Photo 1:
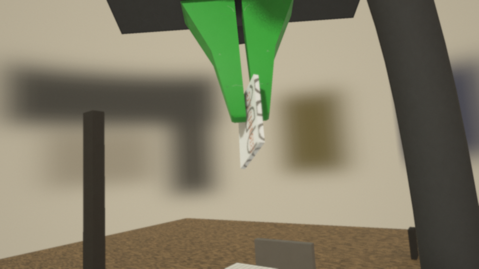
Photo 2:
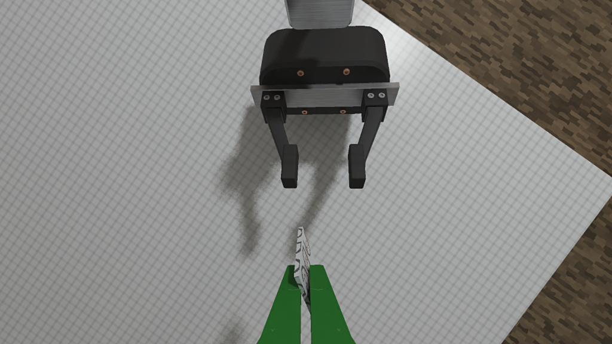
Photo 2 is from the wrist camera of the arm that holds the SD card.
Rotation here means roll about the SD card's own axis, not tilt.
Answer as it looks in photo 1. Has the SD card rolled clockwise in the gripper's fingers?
yes

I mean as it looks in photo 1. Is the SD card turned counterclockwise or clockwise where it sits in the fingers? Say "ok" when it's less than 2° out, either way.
clockwise
